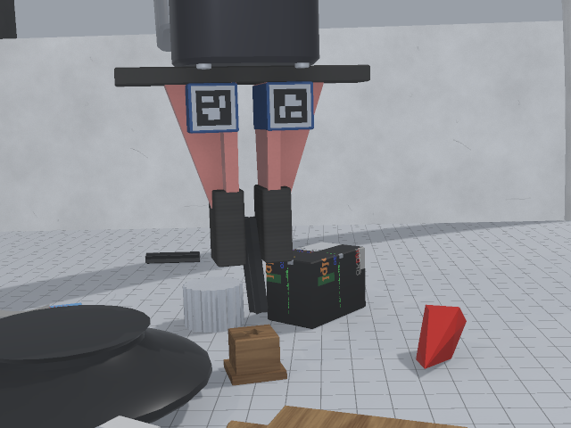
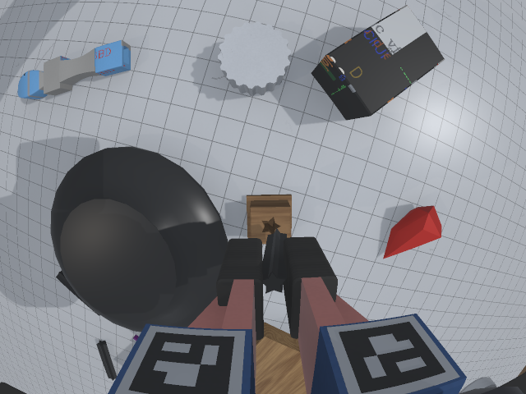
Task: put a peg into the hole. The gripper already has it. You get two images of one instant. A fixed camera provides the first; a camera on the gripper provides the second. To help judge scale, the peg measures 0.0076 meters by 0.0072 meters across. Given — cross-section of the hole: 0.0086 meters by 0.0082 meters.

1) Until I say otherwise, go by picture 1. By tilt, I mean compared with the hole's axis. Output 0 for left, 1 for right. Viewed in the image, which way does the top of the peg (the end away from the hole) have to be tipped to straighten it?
1

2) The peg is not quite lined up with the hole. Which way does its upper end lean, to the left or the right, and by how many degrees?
To the left, 5.2°

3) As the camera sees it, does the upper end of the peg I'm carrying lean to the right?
No

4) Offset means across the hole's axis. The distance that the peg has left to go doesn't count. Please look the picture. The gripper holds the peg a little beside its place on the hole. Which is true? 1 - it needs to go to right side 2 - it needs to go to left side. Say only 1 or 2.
2

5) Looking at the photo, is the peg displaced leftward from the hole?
No

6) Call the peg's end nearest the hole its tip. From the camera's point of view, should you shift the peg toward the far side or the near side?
The far side
